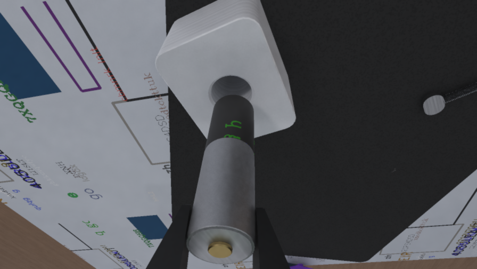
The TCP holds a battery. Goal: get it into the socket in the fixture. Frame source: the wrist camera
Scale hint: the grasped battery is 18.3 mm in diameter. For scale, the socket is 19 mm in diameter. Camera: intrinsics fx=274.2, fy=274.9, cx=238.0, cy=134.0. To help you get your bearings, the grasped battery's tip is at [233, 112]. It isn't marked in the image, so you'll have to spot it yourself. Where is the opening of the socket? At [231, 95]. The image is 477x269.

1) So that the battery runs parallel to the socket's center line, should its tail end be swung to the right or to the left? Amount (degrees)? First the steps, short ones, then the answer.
Leading end at [233, 112]
50 mm back along its center line: [224, 201]
If it were straight, that would be at [227, 211]
The difference has a component of 3.1 px to the left
At about 3.22 px/mm, that's 3.1 / 3.22 = 1.0 mm
Its tail end leans asin(1.0 / 50) = 1° that way, so its leading end points to the right
=> right, 1 deg
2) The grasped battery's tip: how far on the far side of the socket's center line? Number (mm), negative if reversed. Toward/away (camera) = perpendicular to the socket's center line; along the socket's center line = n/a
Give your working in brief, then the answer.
Leading end at [233, 112], socket at [231, 95]
Gap along the axis ≈ 6.8 mm
Pushed straight in, it lands at [234, 103]
Its miss has a component of 7.7 px further from the camera
Scale that way ≈ 1.76 px/mm
Offset = 7.7 / 1.76 = 4.4 mm
=> 4.4
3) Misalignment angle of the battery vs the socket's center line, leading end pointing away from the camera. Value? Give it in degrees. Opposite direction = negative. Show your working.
If it were straight, the battery would be seen about 39° from end-on
It's seen about 33° from end-on
Its tail end leans 39 - 33 = 6° nearer to the camera, so its leading end points further from the camera
=> 6
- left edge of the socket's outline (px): [210, 93]
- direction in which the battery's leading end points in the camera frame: [0.04, -0.61, 0.79]
